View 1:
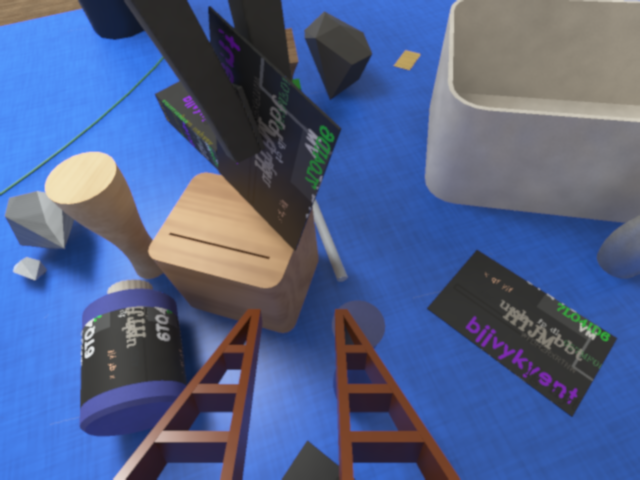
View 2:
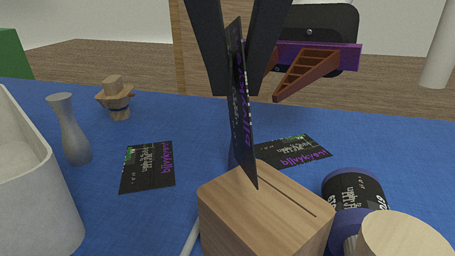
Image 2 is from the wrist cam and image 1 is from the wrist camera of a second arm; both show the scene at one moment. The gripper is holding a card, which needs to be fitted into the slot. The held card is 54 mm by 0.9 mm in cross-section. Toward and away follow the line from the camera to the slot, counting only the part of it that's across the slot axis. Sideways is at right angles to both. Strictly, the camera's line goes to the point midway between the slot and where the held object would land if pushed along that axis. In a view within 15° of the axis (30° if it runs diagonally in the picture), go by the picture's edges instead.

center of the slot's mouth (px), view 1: (218, 245)
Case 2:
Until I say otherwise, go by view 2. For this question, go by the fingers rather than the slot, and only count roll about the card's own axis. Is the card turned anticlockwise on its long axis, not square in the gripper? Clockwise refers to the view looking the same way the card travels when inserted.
yes
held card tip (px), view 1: (256, 210)
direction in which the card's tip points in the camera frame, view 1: [-0.20, 0.40, 0.89]
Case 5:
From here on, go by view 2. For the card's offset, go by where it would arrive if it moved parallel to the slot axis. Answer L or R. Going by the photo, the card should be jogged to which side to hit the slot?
R
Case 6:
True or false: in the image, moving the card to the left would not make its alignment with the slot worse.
False
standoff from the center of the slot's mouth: 14 mm
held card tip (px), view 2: (244, 171)
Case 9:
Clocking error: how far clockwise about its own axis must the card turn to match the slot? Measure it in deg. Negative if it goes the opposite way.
-27
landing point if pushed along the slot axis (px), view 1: (261, 227)
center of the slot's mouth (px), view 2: (279, 191)
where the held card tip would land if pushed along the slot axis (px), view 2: (243, 188)
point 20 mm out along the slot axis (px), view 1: (205, 221)
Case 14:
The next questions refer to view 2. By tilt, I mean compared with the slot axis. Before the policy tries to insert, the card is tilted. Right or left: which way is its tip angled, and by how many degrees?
Right, 10 degrees
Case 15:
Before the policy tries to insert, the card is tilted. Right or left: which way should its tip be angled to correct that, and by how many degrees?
Left, 10 degrees
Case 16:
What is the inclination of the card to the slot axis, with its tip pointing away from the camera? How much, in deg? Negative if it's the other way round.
-14
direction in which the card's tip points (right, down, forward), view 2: [0.12, 0.96, 0.24]
